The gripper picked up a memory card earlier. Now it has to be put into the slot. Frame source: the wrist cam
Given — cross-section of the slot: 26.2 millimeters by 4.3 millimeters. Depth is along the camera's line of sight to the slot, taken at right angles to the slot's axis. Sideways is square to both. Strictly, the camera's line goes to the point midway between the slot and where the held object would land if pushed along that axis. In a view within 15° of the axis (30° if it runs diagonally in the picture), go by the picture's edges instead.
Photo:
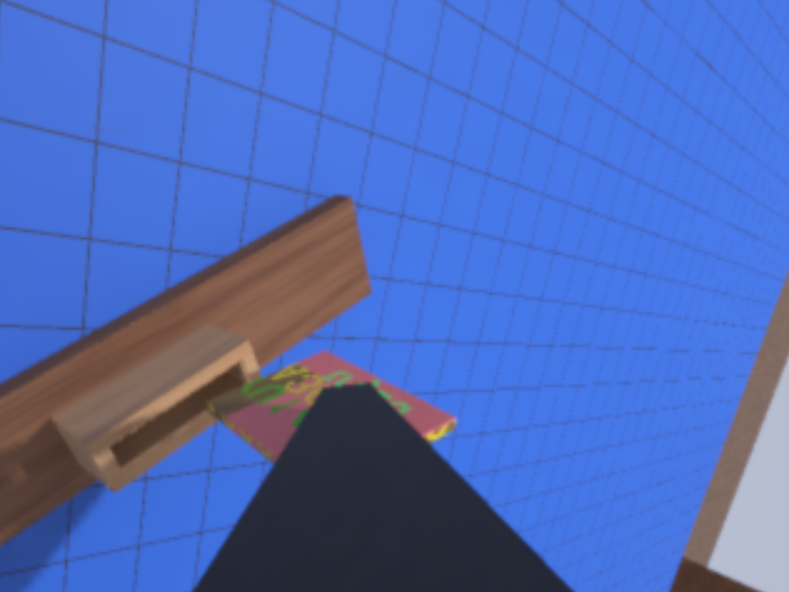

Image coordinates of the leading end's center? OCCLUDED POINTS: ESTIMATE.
[268, 379]

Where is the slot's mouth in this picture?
[184, 414]

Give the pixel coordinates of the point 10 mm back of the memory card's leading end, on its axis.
[302, 400]

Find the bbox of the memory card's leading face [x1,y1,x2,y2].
[205, 349, 325, 412]

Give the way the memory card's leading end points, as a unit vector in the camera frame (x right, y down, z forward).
[-0.60, -0.39, 0.70]

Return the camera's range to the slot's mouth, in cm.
11.1 cm

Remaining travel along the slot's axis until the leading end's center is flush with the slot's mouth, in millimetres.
6 mm

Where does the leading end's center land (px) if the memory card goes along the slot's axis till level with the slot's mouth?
[249, 370]

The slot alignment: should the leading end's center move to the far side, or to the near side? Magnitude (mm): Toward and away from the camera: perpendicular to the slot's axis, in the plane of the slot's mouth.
near side, 8 mm

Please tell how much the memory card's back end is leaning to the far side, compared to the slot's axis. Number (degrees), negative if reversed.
-3

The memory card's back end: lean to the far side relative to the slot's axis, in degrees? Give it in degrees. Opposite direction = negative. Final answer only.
-3

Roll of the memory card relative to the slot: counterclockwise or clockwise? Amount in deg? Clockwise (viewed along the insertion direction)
clockwise, 9 degrees
